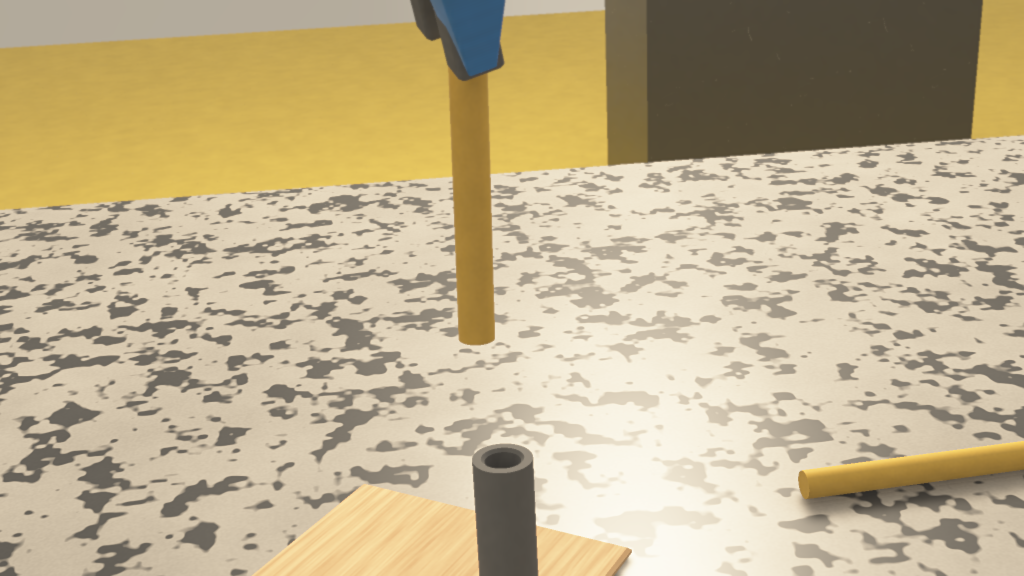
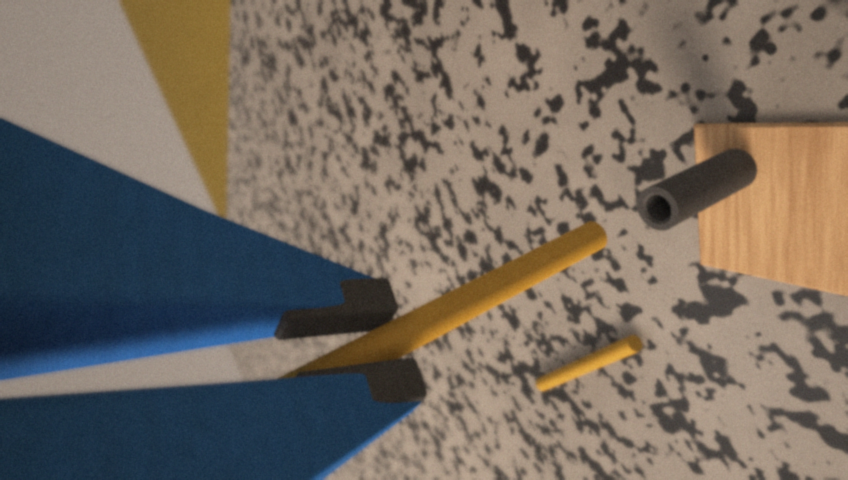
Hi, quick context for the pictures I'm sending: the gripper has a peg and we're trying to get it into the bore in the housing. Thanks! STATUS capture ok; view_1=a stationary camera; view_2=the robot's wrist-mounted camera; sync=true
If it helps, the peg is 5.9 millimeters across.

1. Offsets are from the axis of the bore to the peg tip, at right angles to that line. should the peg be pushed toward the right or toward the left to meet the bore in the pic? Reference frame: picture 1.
toward the right
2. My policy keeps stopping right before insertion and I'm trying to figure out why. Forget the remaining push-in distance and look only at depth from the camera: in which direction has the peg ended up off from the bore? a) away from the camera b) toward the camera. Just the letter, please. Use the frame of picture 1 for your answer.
b
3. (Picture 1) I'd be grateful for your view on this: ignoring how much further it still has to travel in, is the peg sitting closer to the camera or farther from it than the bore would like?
closer
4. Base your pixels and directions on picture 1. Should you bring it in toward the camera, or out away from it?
Out away from it
